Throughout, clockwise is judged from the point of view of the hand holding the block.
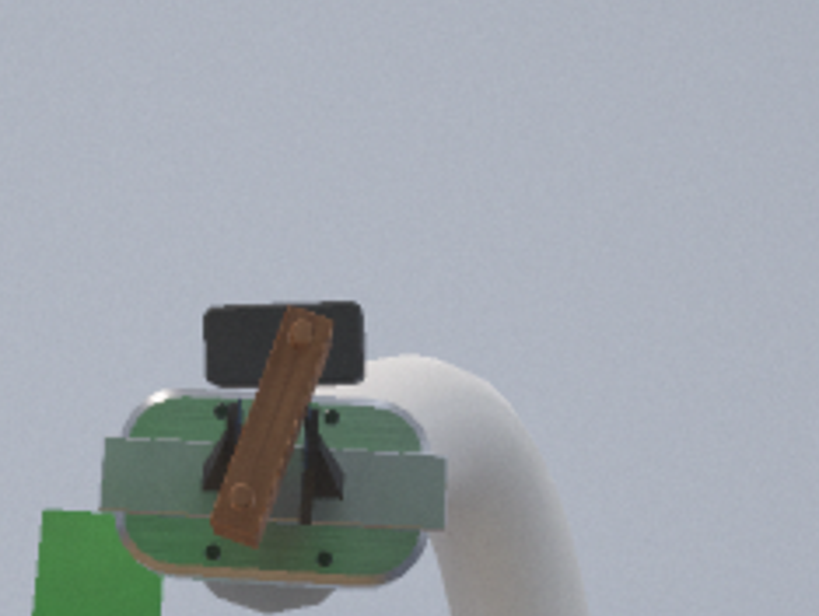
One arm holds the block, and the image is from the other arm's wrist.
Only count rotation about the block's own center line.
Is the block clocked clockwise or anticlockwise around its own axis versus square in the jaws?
Anticlockwise
